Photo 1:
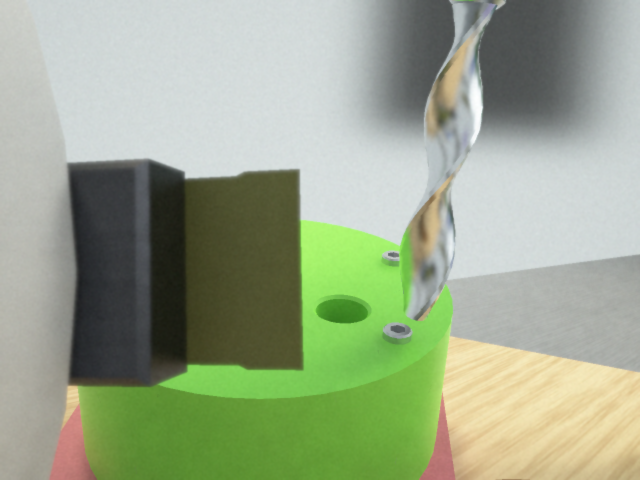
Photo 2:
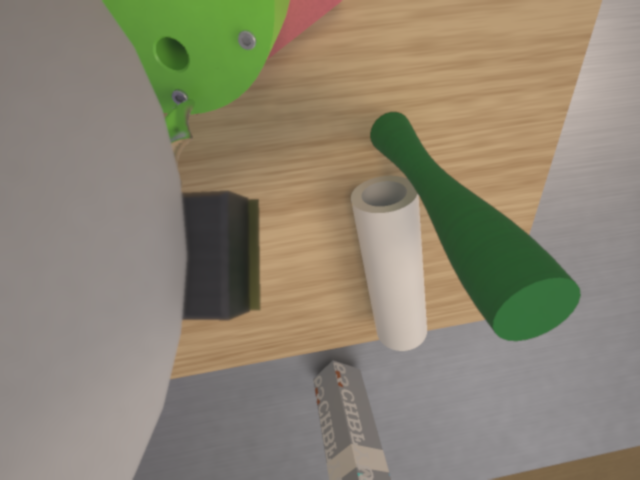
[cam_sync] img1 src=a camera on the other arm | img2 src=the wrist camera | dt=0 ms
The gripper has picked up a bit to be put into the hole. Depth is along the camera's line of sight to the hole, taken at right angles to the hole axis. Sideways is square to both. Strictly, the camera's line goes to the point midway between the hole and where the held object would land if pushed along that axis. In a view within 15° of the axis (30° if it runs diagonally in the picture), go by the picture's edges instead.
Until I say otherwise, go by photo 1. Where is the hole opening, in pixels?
(342,308)

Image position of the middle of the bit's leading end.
(415,312)

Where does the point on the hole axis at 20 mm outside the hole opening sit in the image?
(347,220)

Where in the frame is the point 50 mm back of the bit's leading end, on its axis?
(465,50)

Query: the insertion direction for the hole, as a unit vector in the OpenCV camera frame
[-0.04, 0.92, 0.39]

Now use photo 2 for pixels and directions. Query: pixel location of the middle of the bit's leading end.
(183,108)

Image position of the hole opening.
(171,55)

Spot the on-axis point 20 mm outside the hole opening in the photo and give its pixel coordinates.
(147,82)

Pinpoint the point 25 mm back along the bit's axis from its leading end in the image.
(173,146)

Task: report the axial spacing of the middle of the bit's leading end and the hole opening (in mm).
5.3 mm

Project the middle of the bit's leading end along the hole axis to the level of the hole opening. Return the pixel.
(188,101)

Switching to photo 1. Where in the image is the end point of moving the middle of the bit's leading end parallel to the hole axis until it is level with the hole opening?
(412,335)

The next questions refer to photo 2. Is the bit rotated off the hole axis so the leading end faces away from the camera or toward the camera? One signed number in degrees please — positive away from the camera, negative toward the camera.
+11

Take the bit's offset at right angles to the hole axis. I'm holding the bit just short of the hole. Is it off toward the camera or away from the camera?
It's off away from the camera.

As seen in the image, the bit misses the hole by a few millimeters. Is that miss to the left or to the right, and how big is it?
To the right, 13.1 mm

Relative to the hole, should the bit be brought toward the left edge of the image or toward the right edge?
It should be brought toward the left edge.

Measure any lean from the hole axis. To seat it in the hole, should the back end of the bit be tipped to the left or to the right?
left
